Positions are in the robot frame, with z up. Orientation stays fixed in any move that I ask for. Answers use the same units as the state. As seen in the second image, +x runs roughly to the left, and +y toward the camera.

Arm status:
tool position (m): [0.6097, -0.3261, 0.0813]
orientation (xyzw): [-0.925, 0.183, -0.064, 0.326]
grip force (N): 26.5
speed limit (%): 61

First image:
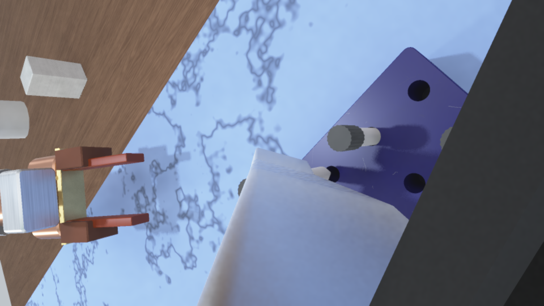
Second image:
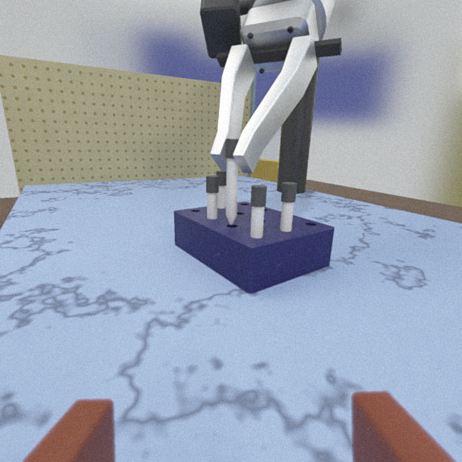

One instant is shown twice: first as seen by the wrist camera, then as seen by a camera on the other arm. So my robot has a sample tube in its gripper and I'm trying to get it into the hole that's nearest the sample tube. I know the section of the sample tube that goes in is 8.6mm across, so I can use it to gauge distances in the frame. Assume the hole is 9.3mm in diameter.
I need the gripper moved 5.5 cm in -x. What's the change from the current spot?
[-0.0550, 0.0000, 0.0000]
